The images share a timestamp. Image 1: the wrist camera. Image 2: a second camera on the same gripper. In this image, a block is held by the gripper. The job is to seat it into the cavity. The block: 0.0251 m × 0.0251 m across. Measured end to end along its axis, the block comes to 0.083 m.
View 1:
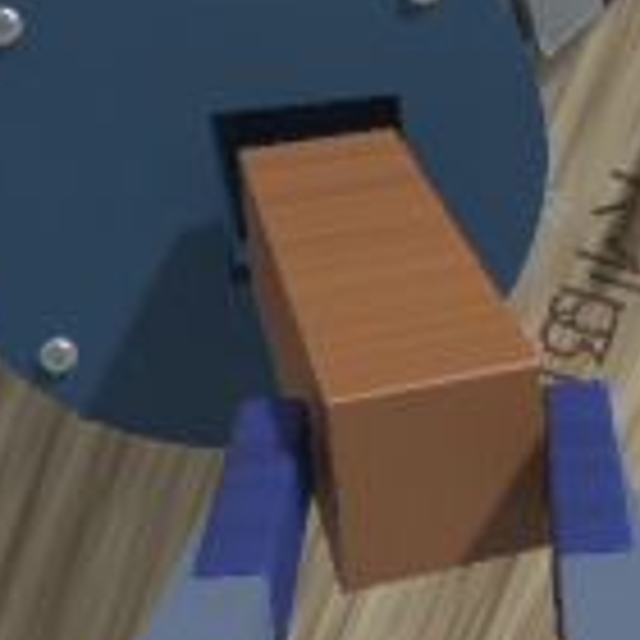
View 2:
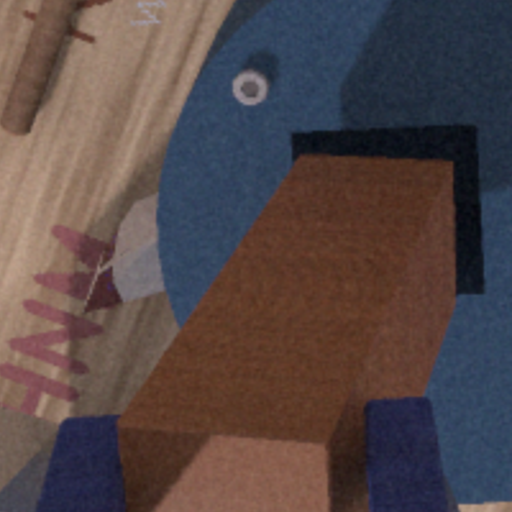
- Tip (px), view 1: [322, 209]
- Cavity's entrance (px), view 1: [314, 190]
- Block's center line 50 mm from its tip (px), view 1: [384, 348]
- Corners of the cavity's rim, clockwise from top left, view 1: [209, 113], [398, 94], [415, 264], [232, 285]
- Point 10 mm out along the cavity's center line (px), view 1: [313, 214]
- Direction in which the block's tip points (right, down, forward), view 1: [-0.31, -0.26, 0.92]
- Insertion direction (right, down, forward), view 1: [-0.14, -0.27, 0.95]
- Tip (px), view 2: [379, 227]
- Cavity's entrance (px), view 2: [388, 214]
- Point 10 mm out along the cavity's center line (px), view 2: [387, 239]
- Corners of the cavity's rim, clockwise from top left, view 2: [290, 132], [477, 123], [485, 293], [304, 301]
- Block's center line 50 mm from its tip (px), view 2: [301, 382]
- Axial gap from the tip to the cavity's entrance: 6.8 mm
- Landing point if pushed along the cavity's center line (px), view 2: [381, 210]
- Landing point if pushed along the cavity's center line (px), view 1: [322, 193]
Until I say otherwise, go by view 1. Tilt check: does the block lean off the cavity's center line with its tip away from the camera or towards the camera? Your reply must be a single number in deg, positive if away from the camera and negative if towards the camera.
1
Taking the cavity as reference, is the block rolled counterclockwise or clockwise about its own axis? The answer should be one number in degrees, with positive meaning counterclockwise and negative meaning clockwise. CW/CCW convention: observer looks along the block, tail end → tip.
-1
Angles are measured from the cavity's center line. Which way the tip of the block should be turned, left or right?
It should be turned to the right.
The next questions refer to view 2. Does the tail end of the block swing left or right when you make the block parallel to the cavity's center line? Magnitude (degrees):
Right, 10°
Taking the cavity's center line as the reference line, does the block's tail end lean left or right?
Left
